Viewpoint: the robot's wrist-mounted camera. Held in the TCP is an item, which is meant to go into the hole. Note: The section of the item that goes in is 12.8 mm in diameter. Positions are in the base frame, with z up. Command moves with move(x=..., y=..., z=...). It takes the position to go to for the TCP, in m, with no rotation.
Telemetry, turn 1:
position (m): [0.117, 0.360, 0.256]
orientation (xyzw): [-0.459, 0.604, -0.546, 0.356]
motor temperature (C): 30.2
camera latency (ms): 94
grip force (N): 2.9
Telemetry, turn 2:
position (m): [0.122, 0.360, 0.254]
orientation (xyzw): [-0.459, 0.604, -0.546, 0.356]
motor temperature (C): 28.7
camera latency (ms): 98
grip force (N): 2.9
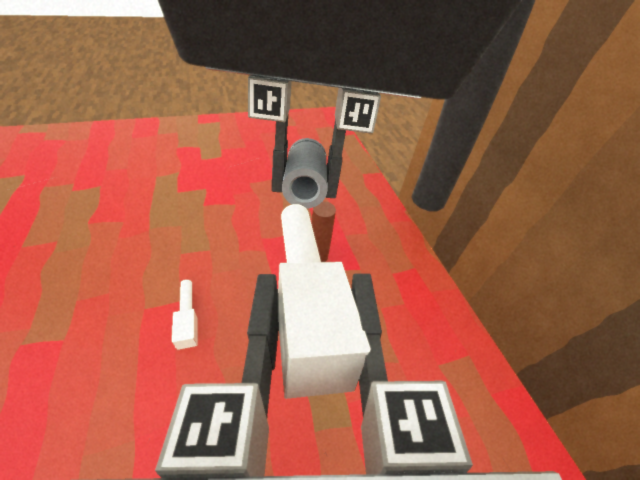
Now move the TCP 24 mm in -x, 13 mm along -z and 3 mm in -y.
move(x=0.098, y=0.357, z=0.241)
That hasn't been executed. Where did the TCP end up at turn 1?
[0.117, 0.360, 0.256]
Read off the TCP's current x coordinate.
0.122 m
